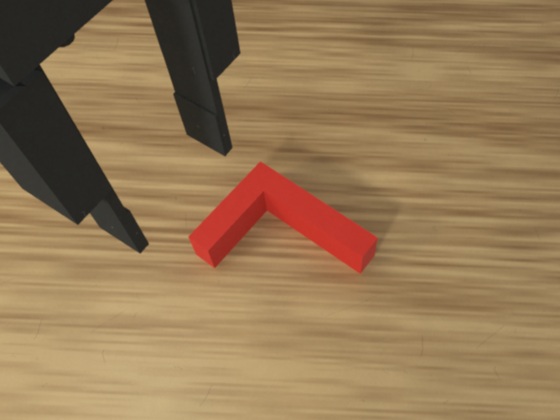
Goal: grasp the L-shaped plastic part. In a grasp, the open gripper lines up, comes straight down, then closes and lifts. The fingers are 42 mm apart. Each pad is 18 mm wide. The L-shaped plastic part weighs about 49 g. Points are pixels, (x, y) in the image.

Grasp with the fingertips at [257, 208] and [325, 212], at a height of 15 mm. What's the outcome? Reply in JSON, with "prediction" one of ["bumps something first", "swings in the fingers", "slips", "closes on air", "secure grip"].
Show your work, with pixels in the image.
Way in: a finger hits the L-shaped plastic part at [257, 188].
Answer: {"prediction": "bumps something first"}
